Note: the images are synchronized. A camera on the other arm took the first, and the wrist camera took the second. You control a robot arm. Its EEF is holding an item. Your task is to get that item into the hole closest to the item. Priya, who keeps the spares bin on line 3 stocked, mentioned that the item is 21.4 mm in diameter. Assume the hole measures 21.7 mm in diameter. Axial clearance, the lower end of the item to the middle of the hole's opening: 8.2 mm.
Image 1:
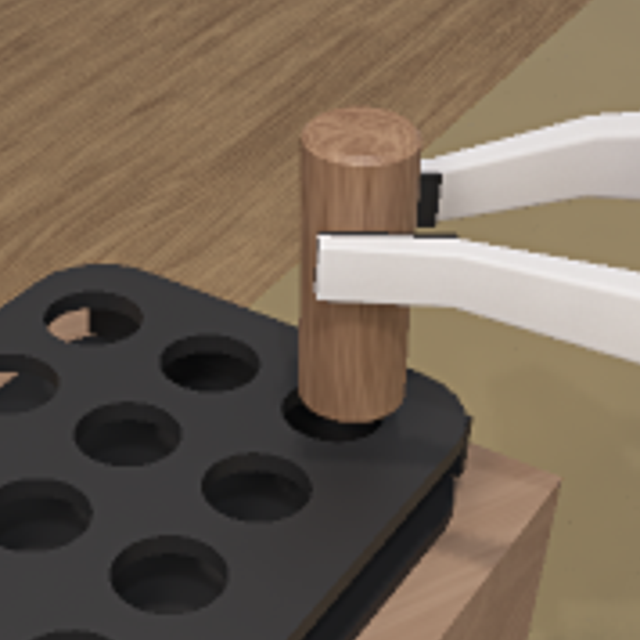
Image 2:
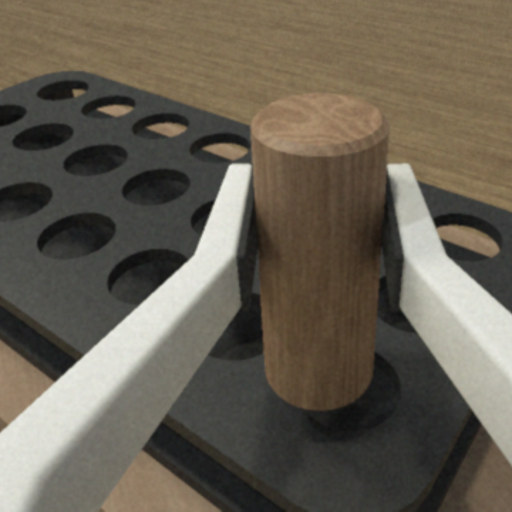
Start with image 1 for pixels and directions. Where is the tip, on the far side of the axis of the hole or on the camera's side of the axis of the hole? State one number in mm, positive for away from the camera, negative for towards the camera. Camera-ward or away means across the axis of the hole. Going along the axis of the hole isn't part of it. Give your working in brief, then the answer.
Image 1: tip at (351, 395), hole at (333, 410)
Image 2: tip at (318, 369), hole at (348, 385)
Let g be the gap along the axis, d the offset away from image 1's camera, and s the offset to the right in image 1
s ≈ 3.5 mm
In image 1 it looks 3.3 mm out along the axis: 0.82 g + 0.58 d = 3.3
In image 2 it looks -6.1 mm across the axis (right is positive): 1.0 d - 0.06 s = -6.1
Solving: g = 8.2 mm, d = -5.9 mm
Answer: -5.9

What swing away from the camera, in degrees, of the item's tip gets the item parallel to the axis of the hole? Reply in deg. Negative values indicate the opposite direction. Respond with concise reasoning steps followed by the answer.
If it were straight, the item would be seen about 55° from end-on
It's seen about 55° from end-on
Its top leans 55 - 55 = 0°
Answer: 0
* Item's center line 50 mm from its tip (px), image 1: (360, 158)
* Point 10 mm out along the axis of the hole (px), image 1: (336, 369)
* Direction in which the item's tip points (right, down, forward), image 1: [-0.02, 0.70, 0.71]
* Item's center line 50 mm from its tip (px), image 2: (319, 146)
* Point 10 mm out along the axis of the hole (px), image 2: (350, 352)
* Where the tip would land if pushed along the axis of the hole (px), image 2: (319, 395)
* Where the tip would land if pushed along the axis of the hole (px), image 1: (348, 428)

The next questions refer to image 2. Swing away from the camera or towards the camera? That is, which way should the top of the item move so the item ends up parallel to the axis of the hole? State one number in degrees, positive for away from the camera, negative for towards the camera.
-2

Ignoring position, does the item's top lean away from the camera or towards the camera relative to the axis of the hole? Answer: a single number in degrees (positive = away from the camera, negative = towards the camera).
2

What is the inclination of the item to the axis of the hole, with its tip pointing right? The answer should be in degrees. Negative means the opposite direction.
0
